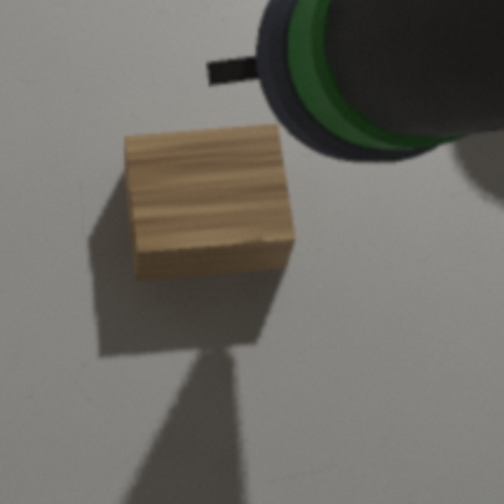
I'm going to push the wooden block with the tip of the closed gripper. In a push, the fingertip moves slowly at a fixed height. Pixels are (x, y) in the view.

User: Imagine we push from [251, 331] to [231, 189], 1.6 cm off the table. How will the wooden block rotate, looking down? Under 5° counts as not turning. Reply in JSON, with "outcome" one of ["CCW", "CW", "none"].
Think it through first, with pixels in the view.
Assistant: In the view, it goes mostly up.
The center of mass is at [206, 202].
The push's line passes right of the center of mass.
Pushing up, right of the center of mass, turns it counterclockwise.
Answer: {"outcome": "CCW"}
